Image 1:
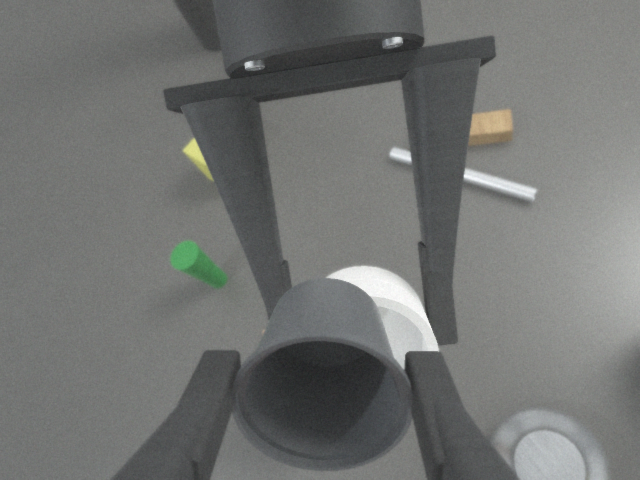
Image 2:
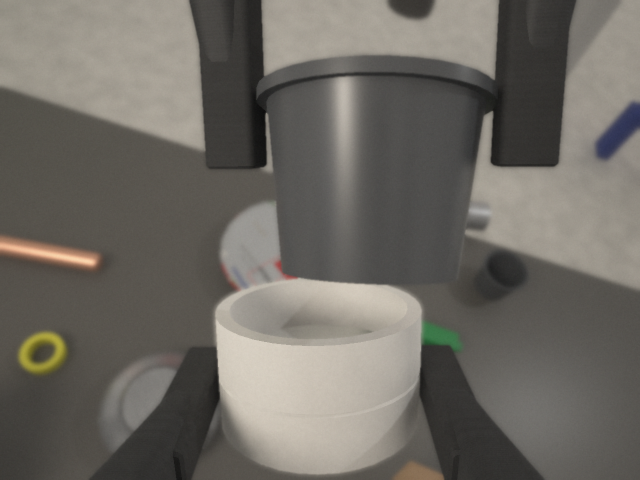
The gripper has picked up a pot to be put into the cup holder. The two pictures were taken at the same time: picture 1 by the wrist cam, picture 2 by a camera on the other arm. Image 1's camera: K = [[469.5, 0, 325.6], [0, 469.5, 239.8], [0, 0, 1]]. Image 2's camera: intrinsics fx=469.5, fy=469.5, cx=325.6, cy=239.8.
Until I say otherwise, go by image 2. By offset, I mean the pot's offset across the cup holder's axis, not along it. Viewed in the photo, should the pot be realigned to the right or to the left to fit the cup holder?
Left
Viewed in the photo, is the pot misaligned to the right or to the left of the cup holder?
Right
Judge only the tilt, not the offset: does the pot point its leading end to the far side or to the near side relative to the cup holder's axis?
near side
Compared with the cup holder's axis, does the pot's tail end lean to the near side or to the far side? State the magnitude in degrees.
far side, 9°
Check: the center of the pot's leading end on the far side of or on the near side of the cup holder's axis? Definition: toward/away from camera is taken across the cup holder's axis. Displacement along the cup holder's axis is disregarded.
near side
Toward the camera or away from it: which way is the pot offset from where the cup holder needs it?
Toward
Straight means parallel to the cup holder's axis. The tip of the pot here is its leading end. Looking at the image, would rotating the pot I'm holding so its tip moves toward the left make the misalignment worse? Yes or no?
Yes
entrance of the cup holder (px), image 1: (366, 362)
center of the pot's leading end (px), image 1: (326, 324)
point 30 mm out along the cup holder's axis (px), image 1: (375, 435)
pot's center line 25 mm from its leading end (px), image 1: (322, 399)
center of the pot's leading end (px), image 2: (368, 273)
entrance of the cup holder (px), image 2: (318, 304)
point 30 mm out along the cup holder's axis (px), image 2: (316, 155)
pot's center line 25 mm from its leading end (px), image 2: (373, 114)
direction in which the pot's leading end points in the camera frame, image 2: [-0.03, 1.00, 0.04]
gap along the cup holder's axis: 11.7 mm
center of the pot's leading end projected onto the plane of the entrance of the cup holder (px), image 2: (368, 342)
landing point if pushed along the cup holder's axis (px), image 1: (327, 304)
